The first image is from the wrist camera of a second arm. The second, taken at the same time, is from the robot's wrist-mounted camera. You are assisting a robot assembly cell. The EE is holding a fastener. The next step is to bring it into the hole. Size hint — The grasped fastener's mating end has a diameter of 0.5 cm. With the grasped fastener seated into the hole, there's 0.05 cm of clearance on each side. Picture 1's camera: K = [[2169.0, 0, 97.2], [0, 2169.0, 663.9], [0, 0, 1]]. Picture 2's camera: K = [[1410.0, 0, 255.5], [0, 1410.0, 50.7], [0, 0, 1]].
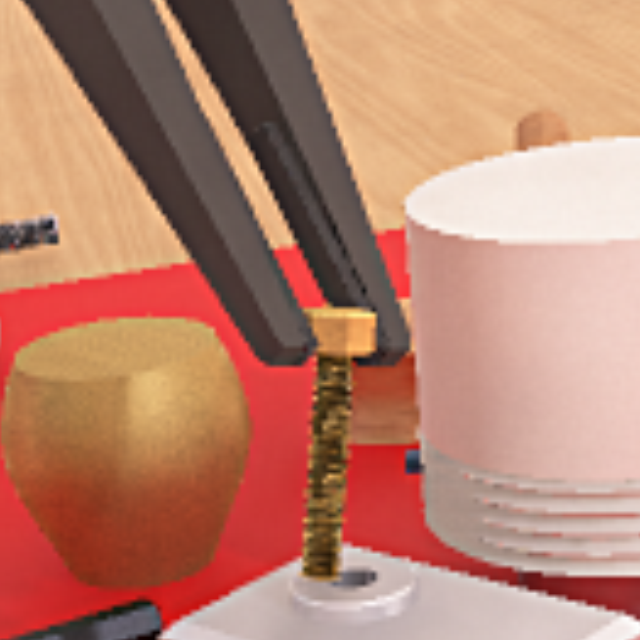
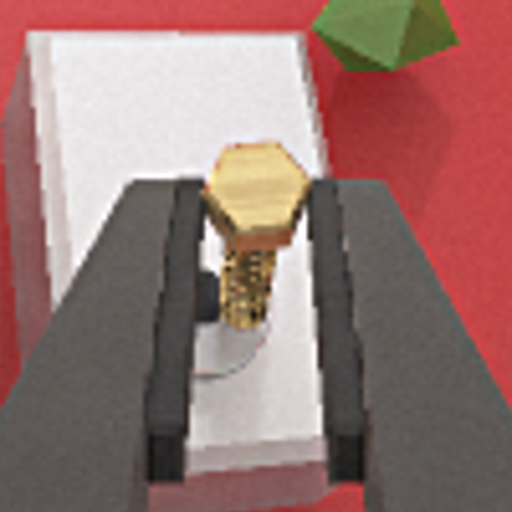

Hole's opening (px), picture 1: [353, 578]
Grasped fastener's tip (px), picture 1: [320, 576]
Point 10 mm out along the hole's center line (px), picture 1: [346, 502]
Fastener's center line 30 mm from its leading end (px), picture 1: [337, 329]
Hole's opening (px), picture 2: [200, 296]
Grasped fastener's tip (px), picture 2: [243, 307]
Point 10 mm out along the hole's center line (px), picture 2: [225, 260]
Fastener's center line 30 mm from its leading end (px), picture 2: [256, 195]
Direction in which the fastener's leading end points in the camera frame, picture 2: [-0.04, 0.46, 0.89]
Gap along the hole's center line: 1.3 mm
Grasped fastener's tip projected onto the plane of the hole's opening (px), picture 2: [239, 311]
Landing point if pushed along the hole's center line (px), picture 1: [321, 586]
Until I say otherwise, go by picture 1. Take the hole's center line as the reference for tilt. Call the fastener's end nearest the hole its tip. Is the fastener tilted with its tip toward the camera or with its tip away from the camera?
It's tilted 10° with its tip toward the camera.
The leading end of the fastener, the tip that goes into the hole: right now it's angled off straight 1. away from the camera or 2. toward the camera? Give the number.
2
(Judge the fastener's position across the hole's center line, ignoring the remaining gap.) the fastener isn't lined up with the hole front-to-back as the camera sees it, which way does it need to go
back, away from the camera
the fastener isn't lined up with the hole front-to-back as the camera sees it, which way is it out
forward, toward the camera
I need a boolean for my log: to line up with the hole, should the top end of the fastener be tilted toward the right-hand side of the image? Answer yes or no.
no
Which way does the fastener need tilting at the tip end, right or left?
Right
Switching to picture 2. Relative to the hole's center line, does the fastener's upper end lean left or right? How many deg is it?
Left, 14°
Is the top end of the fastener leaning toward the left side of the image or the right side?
Left side
